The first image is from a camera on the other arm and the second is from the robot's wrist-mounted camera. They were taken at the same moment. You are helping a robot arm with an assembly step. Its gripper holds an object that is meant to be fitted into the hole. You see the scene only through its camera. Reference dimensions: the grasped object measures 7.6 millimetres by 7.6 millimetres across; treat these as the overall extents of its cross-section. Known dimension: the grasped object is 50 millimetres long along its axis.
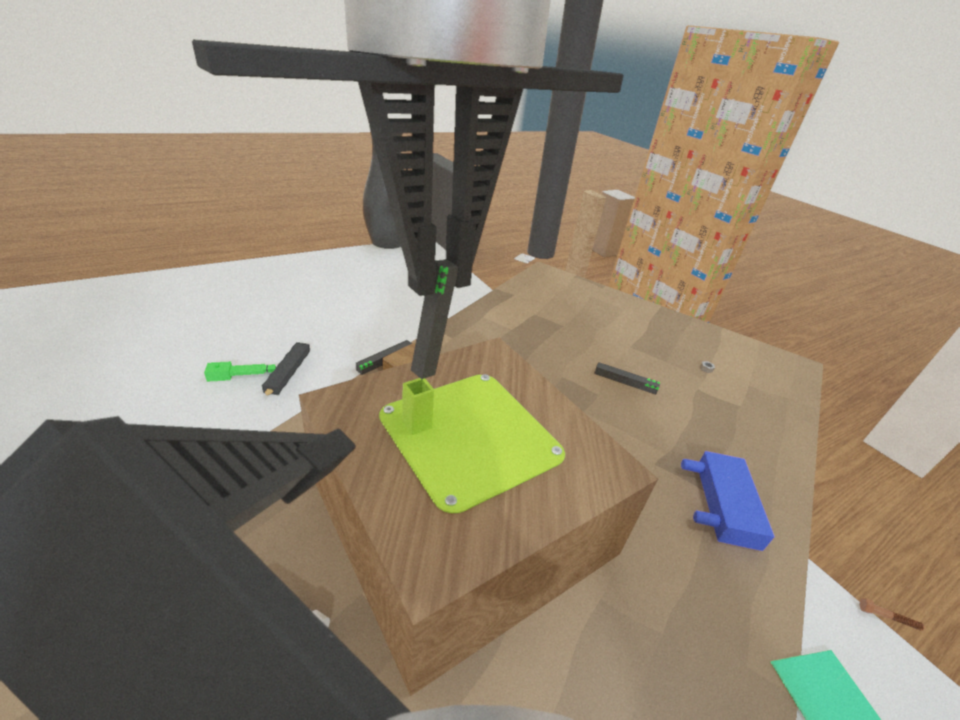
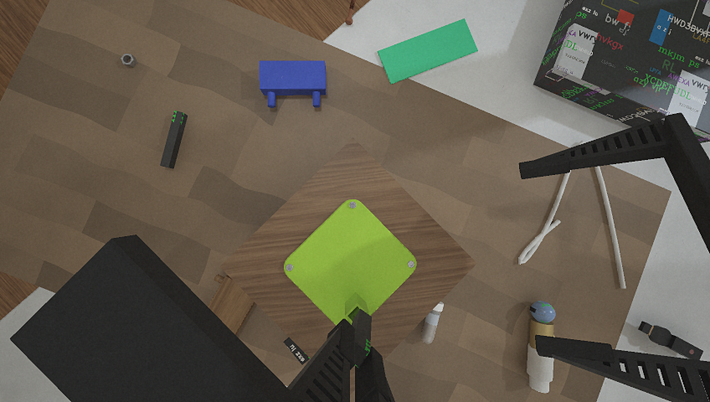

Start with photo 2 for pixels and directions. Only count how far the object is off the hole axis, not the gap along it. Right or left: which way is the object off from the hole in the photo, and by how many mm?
Right, 2.8 mm
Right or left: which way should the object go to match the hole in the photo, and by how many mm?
Left, 2.8 mm
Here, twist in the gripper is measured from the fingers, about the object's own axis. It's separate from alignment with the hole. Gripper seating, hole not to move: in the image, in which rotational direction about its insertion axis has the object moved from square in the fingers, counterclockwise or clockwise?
Counterclockwise
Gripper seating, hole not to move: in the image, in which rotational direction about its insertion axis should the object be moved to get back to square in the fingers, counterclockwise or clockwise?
Clockwise
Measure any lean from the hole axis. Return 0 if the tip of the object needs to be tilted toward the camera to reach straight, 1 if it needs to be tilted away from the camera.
0
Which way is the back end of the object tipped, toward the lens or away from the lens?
Toward the lens
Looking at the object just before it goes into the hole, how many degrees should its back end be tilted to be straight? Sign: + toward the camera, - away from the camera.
-6.9°
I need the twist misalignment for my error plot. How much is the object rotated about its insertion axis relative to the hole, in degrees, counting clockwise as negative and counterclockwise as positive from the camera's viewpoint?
11.2°
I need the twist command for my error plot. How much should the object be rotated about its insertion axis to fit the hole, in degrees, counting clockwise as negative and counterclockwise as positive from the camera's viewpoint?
-11.2°
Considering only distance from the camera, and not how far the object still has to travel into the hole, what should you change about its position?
Move it farther from the camera
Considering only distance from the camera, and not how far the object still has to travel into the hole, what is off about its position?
It is too close to the camera
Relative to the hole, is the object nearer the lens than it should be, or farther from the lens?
Nearer
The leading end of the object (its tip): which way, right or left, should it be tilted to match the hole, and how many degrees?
Left, 5.3°
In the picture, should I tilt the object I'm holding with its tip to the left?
Yes
